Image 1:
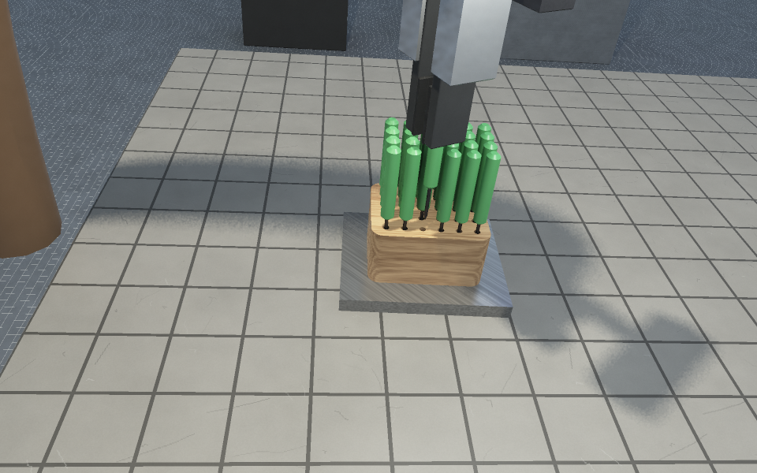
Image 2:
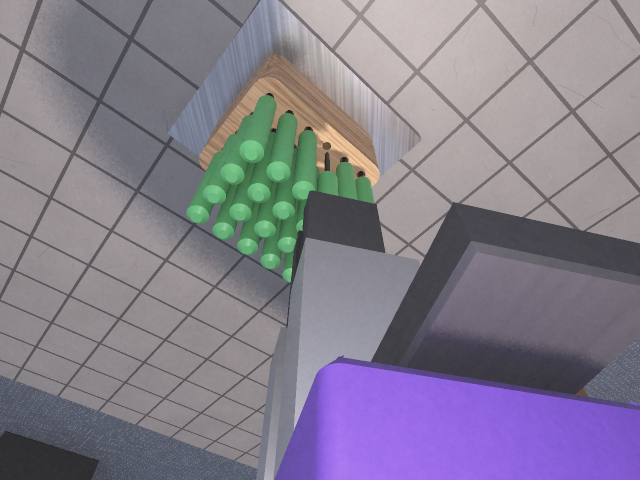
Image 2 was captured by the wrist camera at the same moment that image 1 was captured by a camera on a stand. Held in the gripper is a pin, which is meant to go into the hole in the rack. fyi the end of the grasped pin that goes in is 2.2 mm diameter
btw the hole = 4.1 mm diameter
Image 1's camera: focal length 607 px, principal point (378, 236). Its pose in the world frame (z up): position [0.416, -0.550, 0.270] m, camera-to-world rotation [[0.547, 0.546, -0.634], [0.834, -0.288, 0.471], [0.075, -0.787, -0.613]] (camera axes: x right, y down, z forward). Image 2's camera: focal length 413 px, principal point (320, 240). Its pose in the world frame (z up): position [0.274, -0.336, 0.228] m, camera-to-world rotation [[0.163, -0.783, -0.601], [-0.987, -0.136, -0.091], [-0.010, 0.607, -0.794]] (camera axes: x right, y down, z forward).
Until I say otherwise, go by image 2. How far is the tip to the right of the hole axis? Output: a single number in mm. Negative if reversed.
+0.2
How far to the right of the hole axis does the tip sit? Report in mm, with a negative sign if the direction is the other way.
+0.2
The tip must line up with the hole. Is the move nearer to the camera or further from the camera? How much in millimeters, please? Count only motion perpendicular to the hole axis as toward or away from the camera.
0.8 mm further
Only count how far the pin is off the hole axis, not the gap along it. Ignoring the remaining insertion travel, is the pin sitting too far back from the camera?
No.
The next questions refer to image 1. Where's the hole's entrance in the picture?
(422, 229)
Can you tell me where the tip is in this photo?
(424, 219)
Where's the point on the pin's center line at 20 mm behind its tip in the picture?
(429, 192)
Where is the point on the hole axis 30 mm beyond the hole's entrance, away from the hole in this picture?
(428, 188)
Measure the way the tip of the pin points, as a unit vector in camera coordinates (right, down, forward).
[-0.08, 0.79, 0.61]
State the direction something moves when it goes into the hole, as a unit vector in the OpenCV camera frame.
[-0.08, 0.79, 0.61]
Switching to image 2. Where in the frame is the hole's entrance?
(326, 146)
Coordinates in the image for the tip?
(327, 151)
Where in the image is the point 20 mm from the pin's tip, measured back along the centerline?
(327, 172)
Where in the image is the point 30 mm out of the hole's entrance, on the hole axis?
(326, 177)
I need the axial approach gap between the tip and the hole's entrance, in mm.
7.8
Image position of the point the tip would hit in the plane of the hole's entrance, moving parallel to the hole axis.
(327, 144)
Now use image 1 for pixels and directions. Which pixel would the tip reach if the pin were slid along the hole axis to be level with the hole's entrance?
(423, 229)
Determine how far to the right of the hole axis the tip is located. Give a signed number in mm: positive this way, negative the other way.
+0.5
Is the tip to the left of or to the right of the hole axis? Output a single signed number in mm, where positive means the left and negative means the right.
-0.5
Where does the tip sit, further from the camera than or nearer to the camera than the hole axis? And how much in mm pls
0.6 mm nearer
